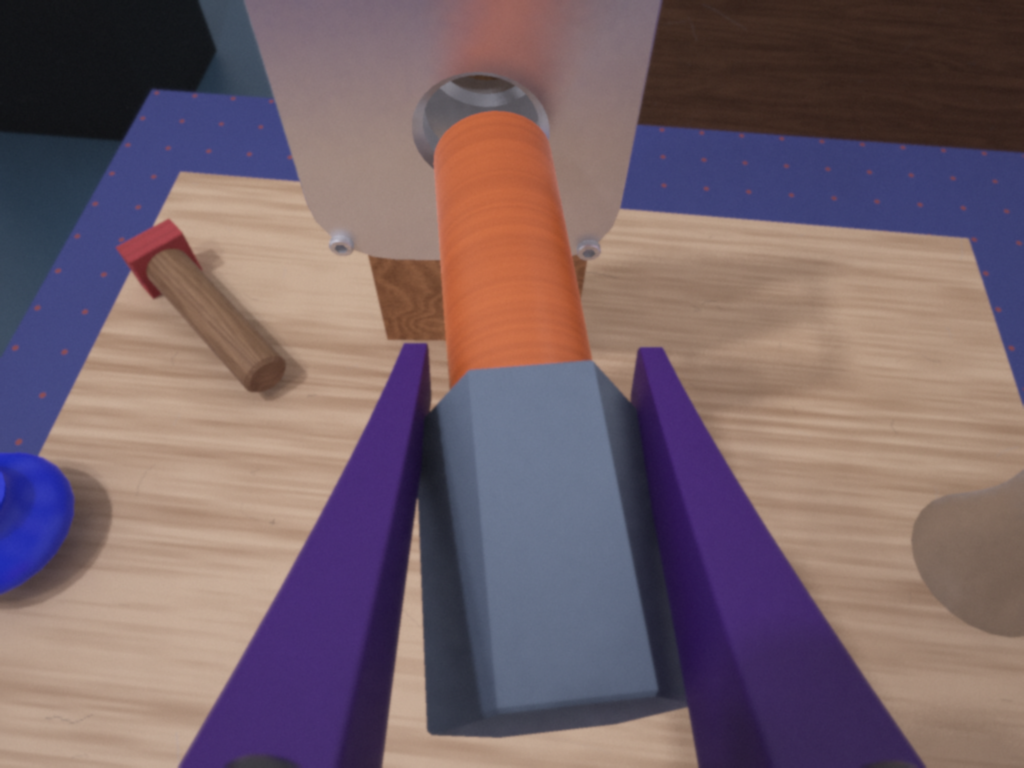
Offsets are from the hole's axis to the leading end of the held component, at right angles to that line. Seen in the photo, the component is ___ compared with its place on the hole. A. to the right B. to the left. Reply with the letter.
A
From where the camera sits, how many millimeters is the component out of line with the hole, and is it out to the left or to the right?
2.3 mm, to the right
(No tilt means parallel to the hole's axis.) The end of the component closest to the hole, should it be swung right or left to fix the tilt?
It should be swung right.
